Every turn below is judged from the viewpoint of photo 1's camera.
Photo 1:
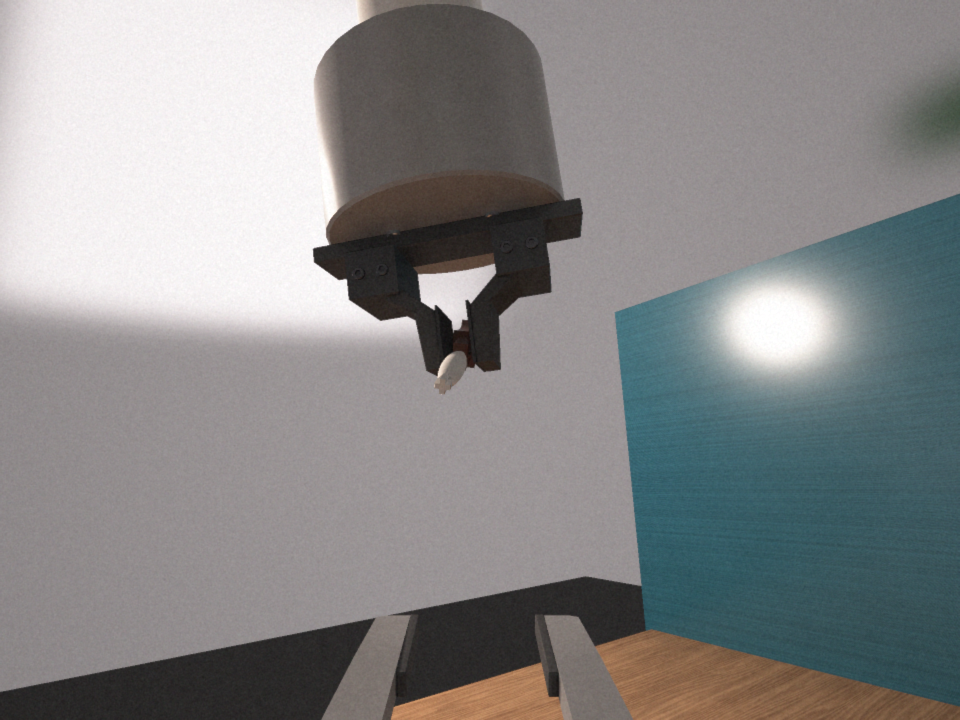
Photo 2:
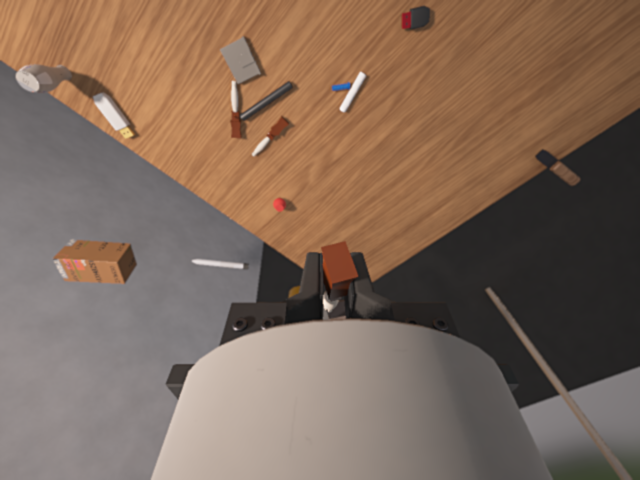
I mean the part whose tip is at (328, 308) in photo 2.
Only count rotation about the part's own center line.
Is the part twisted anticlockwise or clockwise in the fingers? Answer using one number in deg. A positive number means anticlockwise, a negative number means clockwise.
-16

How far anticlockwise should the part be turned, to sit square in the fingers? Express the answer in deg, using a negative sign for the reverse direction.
16
